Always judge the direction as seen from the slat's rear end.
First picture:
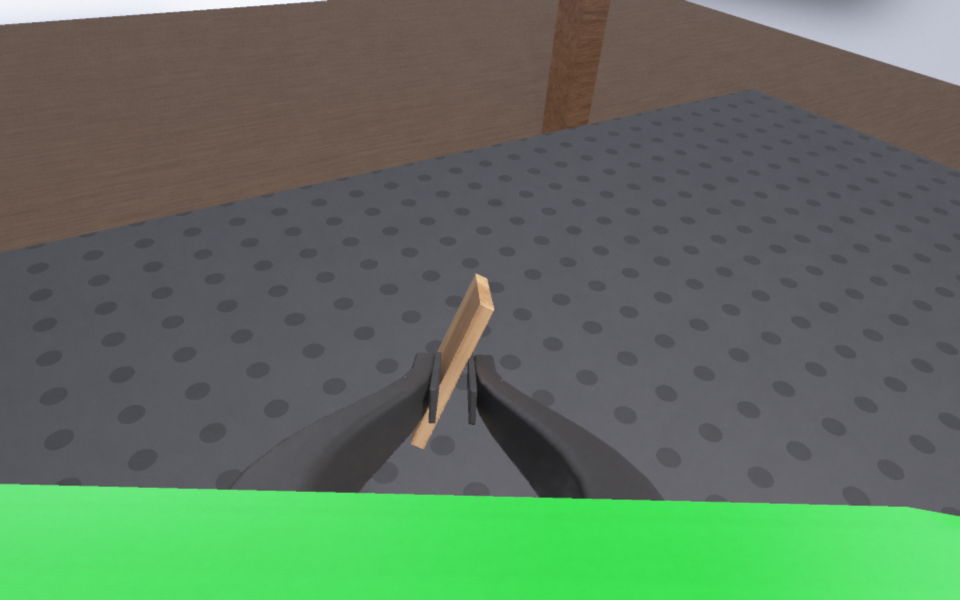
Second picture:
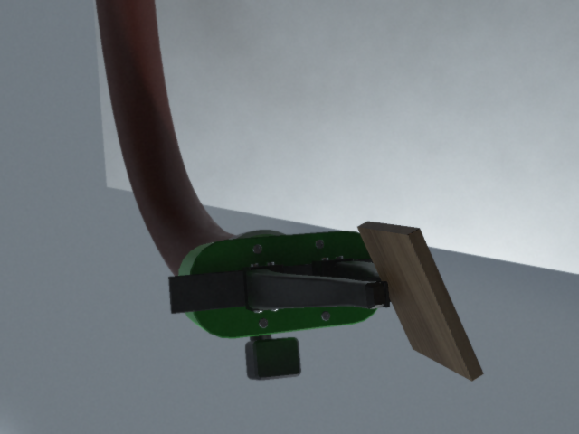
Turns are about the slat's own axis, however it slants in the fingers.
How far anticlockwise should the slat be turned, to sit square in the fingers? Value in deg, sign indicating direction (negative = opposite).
23
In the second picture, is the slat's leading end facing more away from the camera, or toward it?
Toward
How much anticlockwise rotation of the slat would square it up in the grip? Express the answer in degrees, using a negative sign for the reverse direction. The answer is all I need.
23
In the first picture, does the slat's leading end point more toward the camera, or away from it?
Away
